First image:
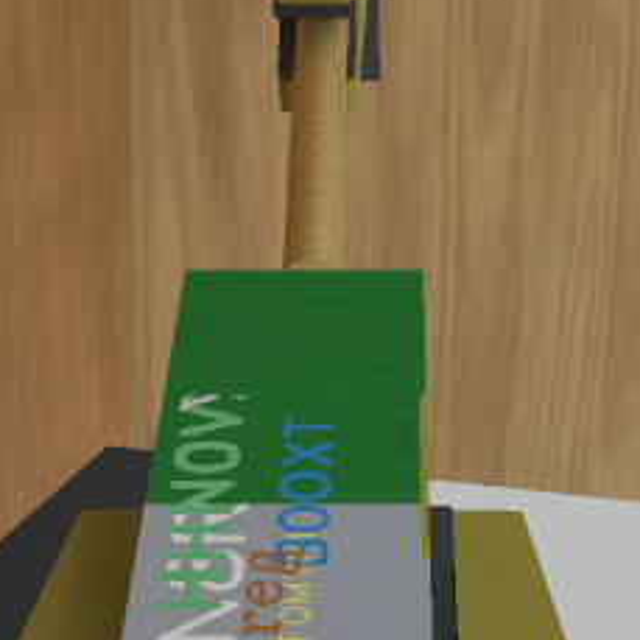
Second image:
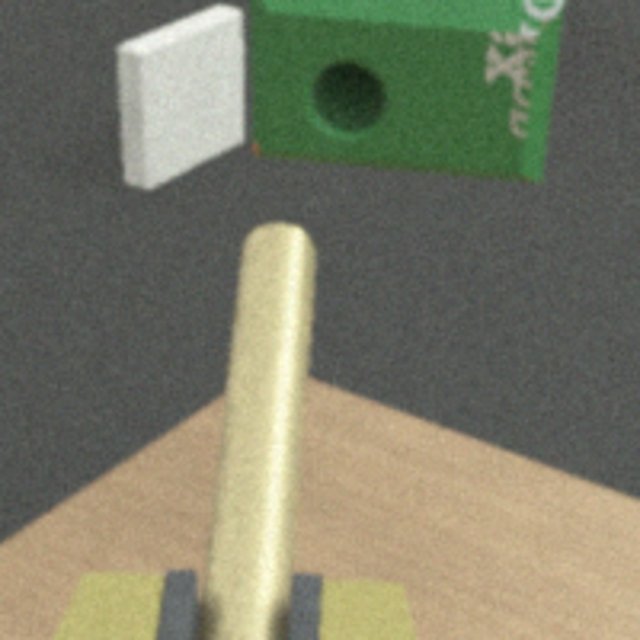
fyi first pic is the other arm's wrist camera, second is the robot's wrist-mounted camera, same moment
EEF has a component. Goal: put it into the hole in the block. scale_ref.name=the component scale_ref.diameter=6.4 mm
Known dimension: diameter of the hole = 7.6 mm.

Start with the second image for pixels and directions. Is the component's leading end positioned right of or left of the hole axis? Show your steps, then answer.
Tip at (279, 255), hole at (347, 101)
Gap along the axis ≈ 27.3 mm
Pushed straight in, it lands at (324, 103)
Its miss has a component of 21.8 px left
Scale that way ≈ 10.0 px/mm
Offset = 21.8 / 10.0 = 2.2 mm
So: left
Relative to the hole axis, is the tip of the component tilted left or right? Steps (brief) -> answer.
Tip at (279, 255)
30 mm back along its center line: (258, 480)
If it were straight, that would be at (214, 475)
The difference has a component of 43.6 px right
At about 13.18 px/mm, that's 43.6 / 13.18 = 3.3 mm
Its back end leans asin(3.3 / 30) = 6° that way, so its tip points left
So: left
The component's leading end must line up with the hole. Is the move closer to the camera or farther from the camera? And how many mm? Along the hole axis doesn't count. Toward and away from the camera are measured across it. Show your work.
The second image: tip at (279, 255), hole at (347, 101)
The first image: tip at (311, 281), hole at (303, 438)
Let g be the gap along the axis, d the offset away from the second image's camera, and s the offset to the right in the second image
s ≈ -2.2 mm
In the second image it looks 14.2 mm out along the axis: 0.49 g + 0.87 d + 0.01 s = 14.2
In the first image it looks 16.8 mm out along the axis: 0.68 g - 0.24 d + 0.7 s = 16.8
Solving: g = 27.3 mm, d = 1.0 mm
So: 1.0 mm closer
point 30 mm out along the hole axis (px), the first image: (316, 248)
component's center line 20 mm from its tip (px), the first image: (316, 162)
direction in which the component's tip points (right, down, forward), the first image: [0.01, 0.81, -0.59]
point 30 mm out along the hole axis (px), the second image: (300, 270)
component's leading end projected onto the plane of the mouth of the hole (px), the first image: (300, 457)
